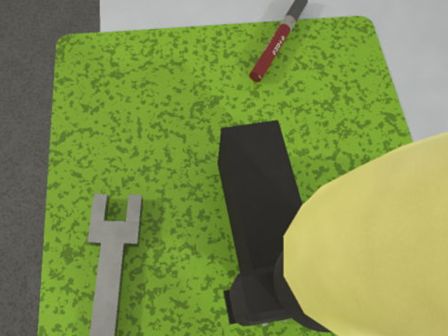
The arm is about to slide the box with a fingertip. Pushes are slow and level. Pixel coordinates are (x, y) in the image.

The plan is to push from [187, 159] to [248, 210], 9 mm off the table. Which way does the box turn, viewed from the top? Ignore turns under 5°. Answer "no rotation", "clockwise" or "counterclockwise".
clockwise
